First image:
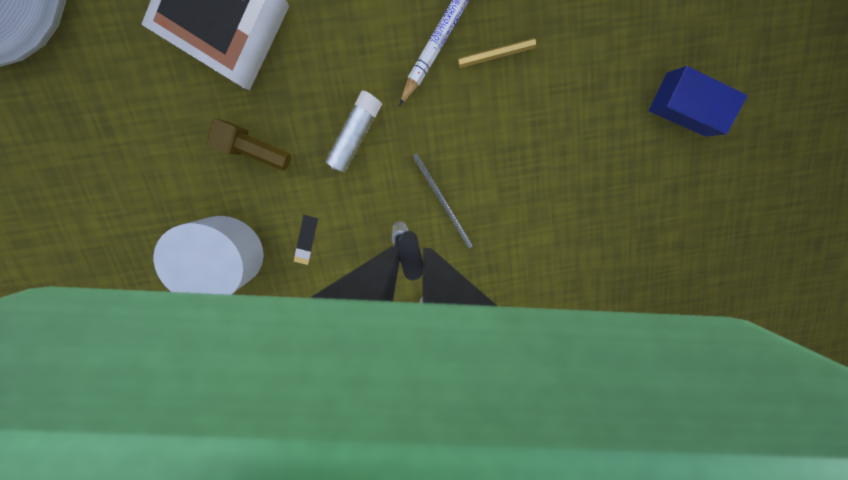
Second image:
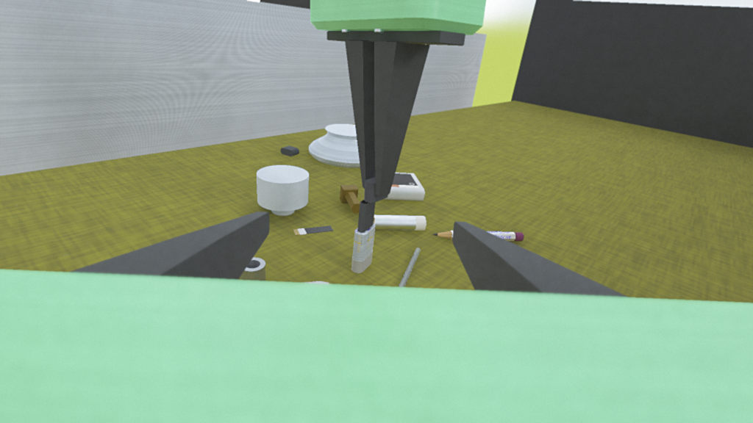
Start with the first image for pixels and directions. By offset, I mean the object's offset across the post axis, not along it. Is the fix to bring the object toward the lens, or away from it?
Away from the lens, 4.4 mm.

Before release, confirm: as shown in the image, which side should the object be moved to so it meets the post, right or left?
Left

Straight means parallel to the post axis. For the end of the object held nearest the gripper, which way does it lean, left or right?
left

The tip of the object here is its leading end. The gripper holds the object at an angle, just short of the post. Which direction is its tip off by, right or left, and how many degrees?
Right, 4 degrees

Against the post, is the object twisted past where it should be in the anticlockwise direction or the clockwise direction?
clockwise

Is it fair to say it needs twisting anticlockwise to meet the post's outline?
Yes

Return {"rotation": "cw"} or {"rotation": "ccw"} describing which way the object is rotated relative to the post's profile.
{"rotation": "cw"}

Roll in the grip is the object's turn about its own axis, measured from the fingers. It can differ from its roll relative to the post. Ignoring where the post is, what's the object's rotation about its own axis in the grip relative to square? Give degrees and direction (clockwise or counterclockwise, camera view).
14° counterclockwise

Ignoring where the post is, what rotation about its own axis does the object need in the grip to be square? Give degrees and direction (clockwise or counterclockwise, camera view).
14° clockwise
